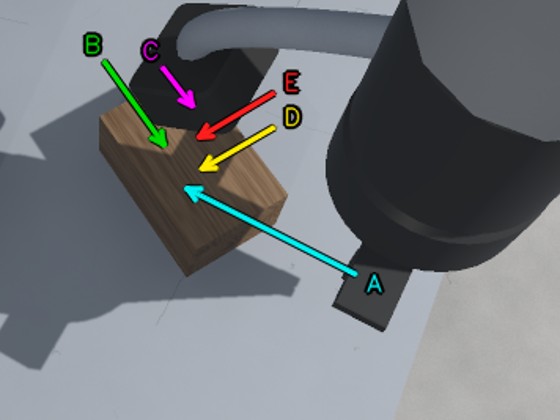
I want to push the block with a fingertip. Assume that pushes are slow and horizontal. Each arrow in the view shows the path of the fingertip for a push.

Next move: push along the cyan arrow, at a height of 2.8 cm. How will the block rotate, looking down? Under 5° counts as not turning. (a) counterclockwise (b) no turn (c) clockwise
c
